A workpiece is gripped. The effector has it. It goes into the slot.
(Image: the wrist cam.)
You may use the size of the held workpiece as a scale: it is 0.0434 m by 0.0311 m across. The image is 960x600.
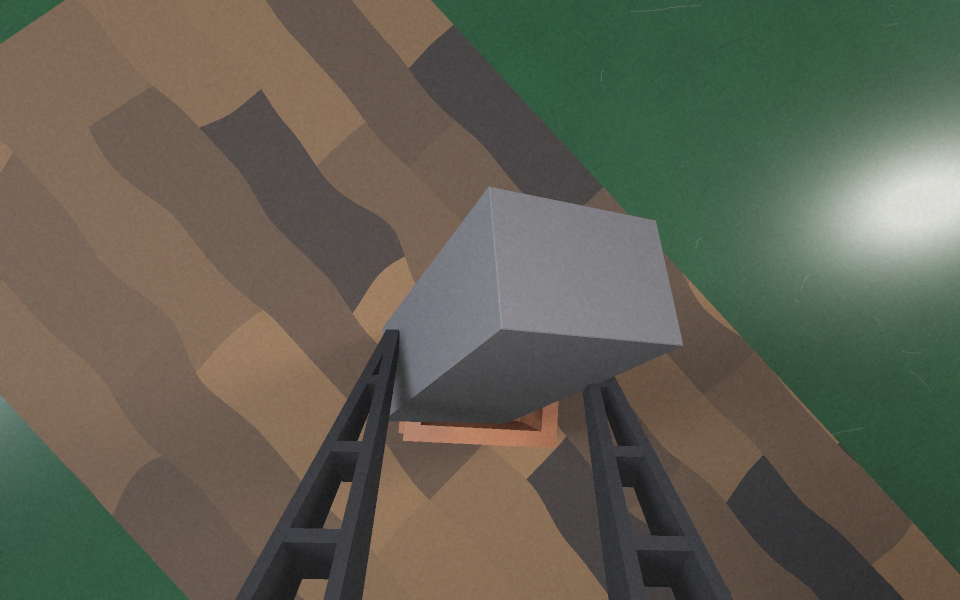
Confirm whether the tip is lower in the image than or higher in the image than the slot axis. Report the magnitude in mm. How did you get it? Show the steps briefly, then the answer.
Tip at (445, 376), slot at (484, 383)
Gap along the axis ≈ 14.8 mm
Pushed straight in, it lands at (442, 375)
Its miss has a component of 7.9 px up in the image
Scale that way ≈ 2.75 px/mm
Offset = 7.9 / 2.75 = 2.9 mm
=> higher, 2.9 mm
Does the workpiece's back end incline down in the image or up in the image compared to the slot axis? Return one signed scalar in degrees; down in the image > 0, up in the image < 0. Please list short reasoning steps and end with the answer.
Tip at (445, 376)
50 mm back along its center line: (512, 325)
If it were straight, that would be at (459, 379)
The difference has a component of 54.5 px up in the image
At about 3.92 px/mm, that's 54.5 / 3.92 = 13.9 mm
Its back end leans asin(13.9 / 50) = 16° that way, so its tip points down in the image
=> -16
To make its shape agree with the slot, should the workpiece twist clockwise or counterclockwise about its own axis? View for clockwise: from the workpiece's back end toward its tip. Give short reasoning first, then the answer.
Across its tip, its midline runs from (443, 333) to (447, 422)
Matched to the slot, that would run from (445, 333) to (444, 422)
So it's rolled about 3° counterclockwise
=> clockwise
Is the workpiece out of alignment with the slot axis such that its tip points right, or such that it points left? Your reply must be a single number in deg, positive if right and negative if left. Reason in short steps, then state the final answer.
Tip at (445, 376)
50 mm back along its center line: (512, 325)
If it were straight, that would be at (459, 379)
The difference has a component of 55.4 px right
At about 3.87 px/mm, that's 55.4 / 3.87 = 14.3 mm
Its back end leans asin(14.3 / 50) = 17° that way, so its tip points left
=> -17
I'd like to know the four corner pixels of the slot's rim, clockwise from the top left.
(427, 335), (545, 344), (541, 431), (420, 424)
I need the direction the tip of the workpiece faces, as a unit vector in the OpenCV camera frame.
[-0.40, 0.38, 0.84]
